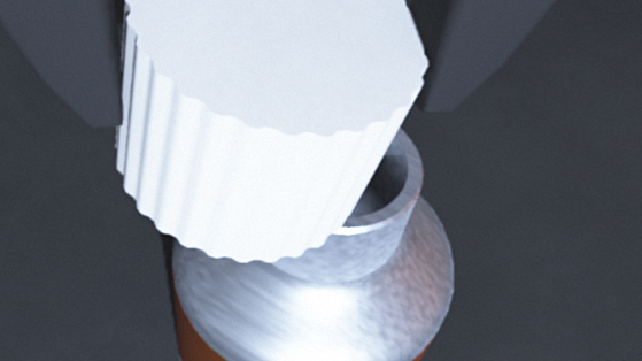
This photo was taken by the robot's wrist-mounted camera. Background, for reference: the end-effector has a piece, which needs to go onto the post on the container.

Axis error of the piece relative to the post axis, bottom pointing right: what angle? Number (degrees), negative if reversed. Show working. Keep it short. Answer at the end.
Bottom at x=239, y=158
20 mm back along its center line: x=268, y=59
If it were straight, that would be at x=246, y=57
The difference has a component of 22.2 px right
At about 7.42 px/mm, that's 22.2 / 7.42 = 3.0 mm
Its tail end leans asin(3.0 / 20) = 9° that way, so its bottom points left
Answer: -9
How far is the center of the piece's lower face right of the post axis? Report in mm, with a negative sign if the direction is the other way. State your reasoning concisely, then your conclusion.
Bottom at x=239, y=158, post at x=336, y=160
Gap along the axis ≈ 11.1 mm
Pushed straight on, it lands at x=236, y=202
Its miss has a component of 91.6 px left
Scale that way ≈ 5.67 px/mm
Offset = 91.6 / 5.67 = 16.2 mm
Answer: -16.2
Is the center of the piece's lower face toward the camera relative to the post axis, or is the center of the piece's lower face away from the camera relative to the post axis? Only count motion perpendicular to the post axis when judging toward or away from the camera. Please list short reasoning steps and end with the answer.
Bottom at x=239, y=158, post at x=336, y=160
Gap along the axis ≈ 11.1 mm
Pushed straight on, it lands at x=236, y=202
Its miss has a component of 56.5 px toward the camera
Scale that way ≈ 4.35 px/mm
Offset = 56.5 / 4.35 = 13.0 mm
Answer: Toward
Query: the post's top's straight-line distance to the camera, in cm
12.9 cm
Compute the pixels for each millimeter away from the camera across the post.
4.1
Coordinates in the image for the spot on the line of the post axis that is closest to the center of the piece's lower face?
x=347, y=115
